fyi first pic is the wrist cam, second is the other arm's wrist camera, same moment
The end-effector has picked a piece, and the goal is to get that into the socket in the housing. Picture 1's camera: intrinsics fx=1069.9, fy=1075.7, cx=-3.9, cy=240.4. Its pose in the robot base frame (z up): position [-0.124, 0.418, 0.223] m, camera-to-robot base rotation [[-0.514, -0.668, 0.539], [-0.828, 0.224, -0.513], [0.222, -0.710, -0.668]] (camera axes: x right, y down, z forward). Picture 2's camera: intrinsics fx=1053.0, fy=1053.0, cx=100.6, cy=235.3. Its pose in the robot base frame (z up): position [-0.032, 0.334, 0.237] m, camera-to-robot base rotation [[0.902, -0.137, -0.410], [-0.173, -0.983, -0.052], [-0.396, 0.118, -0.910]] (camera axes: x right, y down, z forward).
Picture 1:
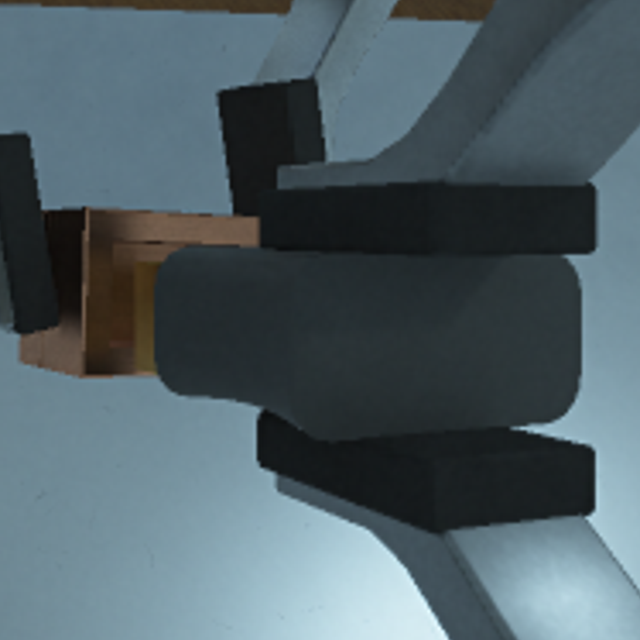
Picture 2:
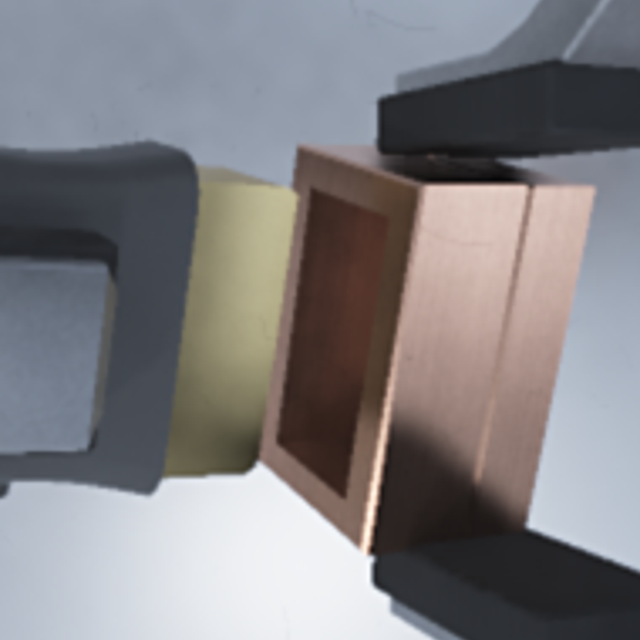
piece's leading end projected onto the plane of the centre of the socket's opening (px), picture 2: (322, 313)
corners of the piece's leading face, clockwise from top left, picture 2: (237, 175), (298, 195), (257, 467), (204, 421)
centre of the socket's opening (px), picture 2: (327, 340)
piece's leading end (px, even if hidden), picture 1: (232, 310)
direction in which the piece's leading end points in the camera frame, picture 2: [0.93, 0.04, 0.36]
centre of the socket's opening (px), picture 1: (209, 295)
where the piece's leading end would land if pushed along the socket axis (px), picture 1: (194, 307)
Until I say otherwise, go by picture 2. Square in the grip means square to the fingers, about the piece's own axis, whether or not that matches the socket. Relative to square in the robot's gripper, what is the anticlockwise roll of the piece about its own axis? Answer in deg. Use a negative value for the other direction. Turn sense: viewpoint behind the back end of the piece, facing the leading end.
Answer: 0
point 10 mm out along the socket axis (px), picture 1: (248, 298)
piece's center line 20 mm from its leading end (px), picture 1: (319, 323)
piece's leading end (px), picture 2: (247, 316)
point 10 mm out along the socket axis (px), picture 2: (251, 344)
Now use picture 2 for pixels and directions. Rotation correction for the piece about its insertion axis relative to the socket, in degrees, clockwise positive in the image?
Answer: +3
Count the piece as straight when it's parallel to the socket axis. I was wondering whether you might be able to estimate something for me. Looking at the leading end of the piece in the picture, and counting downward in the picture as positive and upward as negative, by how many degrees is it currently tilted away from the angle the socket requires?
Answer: +3°
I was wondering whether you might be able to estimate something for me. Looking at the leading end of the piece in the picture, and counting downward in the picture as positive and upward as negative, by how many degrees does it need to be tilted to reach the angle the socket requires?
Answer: -3°
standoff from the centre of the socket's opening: 9.9 mm
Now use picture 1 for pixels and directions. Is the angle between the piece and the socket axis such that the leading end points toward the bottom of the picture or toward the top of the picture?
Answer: up
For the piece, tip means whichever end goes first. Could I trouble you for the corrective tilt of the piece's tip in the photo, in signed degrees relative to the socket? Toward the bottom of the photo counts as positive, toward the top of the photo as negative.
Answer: +2°
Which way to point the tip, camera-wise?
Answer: Toward the camera.
